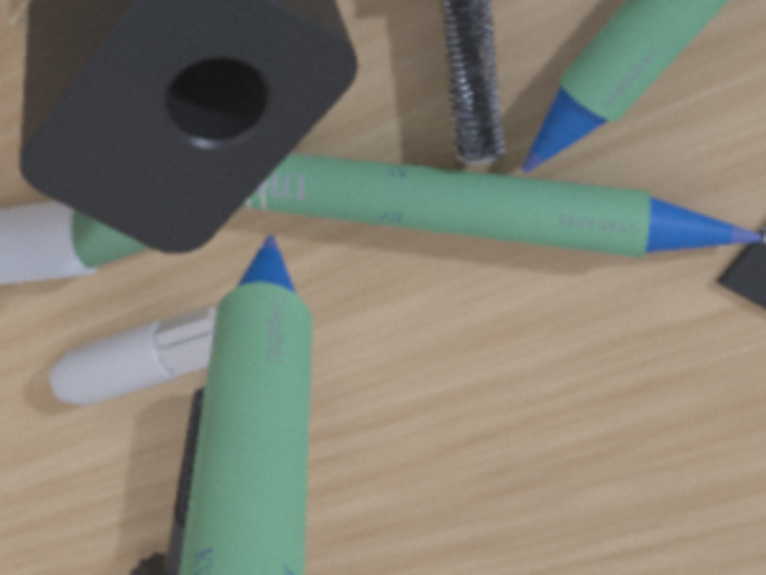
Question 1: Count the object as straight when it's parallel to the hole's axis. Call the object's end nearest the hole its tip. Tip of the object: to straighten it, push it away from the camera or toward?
Toward
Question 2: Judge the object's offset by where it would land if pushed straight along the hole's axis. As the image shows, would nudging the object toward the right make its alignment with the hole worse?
Yes
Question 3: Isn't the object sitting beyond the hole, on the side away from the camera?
Yes
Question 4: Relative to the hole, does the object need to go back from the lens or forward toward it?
Forward toward the lens, 13.1 mm.
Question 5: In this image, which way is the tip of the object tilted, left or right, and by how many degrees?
Right, 9.7 degrees
